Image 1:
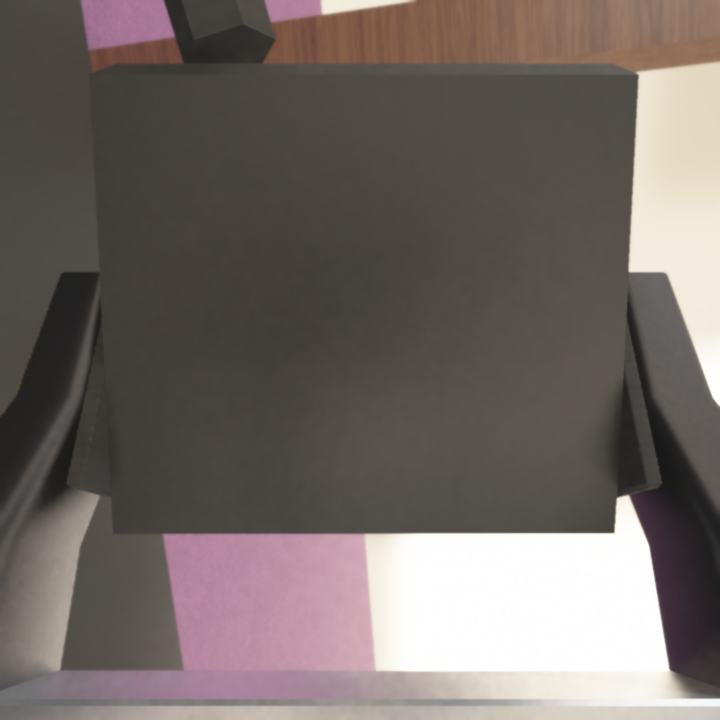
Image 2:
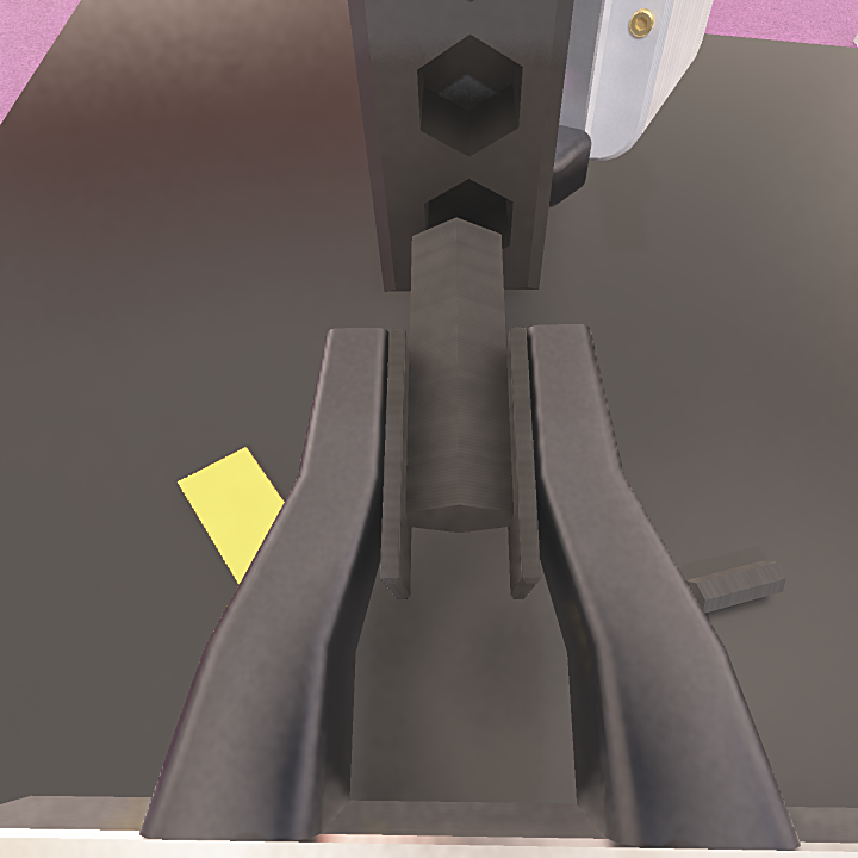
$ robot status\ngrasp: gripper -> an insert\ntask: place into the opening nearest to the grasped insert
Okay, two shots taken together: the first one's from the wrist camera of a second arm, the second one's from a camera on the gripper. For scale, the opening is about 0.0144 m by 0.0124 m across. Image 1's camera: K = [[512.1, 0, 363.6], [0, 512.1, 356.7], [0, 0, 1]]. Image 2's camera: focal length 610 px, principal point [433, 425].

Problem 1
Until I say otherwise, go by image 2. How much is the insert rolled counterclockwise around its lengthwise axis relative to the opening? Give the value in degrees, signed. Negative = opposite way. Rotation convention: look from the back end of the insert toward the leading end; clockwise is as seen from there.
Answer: 0

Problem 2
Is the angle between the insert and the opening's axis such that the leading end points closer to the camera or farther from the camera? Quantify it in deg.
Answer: 16 deg closer

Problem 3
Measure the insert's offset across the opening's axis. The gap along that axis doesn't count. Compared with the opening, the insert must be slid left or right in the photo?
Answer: Right

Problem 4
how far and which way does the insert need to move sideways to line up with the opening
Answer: 2 mm right
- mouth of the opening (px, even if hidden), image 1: [228, 94]
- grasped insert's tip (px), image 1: [230, 53]
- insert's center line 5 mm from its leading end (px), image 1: [219, 18]
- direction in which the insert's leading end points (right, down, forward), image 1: [0.28, 0.95, 0.10]
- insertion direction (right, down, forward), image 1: [0.00, 0.99, 0.10]
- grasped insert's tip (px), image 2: [456, 251]
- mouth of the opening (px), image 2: [468, 225]
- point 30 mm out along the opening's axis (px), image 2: [472, 377]
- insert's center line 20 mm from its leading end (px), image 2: [458, 381]
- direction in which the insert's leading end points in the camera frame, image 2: [0.01, -0.93, 0.38]
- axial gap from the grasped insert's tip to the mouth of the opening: 6 mm
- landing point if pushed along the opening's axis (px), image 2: [456, 225]
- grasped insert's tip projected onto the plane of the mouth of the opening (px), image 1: [231, 99]

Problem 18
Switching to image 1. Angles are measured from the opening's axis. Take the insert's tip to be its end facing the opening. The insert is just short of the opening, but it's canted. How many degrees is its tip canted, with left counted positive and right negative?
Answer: -16°

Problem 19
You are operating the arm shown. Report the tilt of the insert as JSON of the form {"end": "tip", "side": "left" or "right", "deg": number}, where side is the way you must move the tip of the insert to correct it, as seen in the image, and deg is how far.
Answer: {"end": "tip", "side": "left", "deg": 16}
